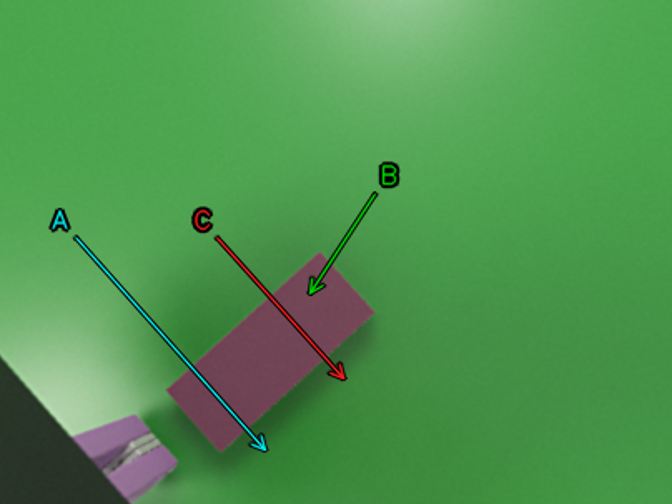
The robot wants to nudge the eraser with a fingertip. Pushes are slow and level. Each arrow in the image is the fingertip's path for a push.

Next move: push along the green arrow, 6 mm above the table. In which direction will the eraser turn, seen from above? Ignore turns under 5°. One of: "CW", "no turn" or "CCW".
no turn
